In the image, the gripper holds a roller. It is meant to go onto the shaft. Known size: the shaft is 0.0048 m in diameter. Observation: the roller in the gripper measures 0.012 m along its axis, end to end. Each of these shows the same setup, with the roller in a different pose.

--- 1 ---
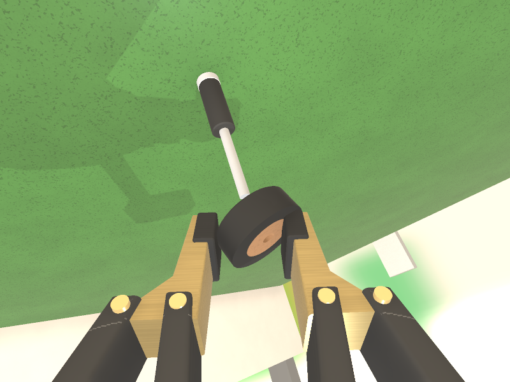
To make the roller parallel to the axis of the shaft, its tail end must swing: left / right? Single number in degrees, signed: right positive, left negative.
-21

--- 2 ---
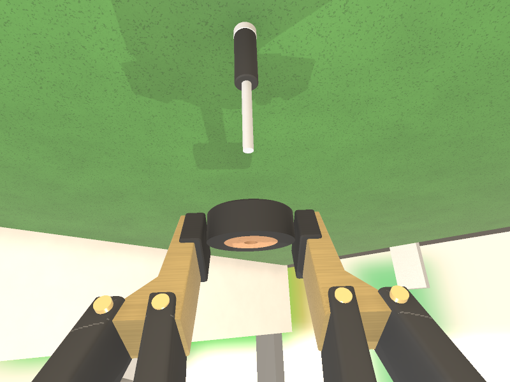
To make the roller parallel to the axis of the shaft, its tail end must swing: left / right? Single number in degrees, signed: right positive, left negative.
0

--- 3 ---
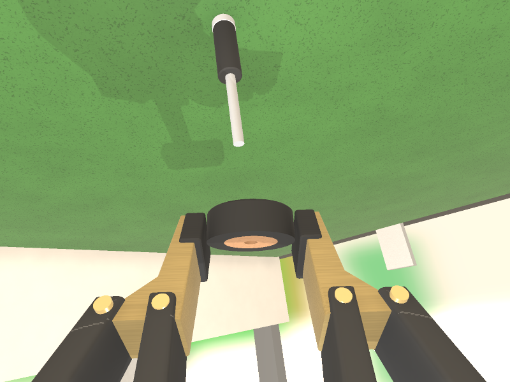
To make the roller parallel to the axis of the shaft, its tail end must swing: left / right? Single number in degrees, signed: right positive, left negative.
6

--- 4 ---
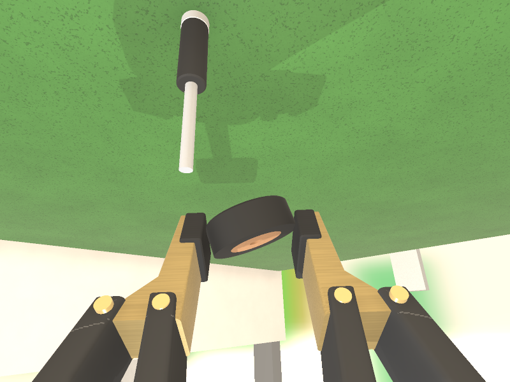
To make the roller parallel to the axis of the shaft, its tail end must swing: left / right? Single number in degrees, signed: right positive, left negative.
-19

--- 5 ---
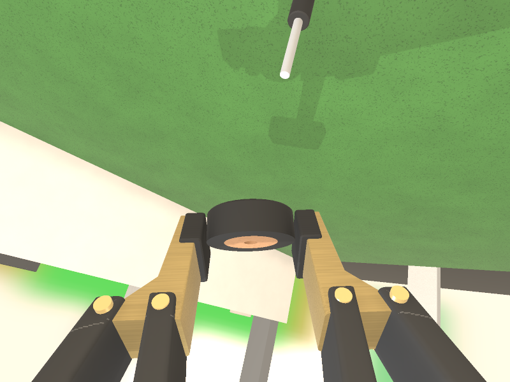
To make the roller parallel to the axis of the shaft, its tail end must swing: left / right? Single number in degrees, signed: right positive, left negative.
-15
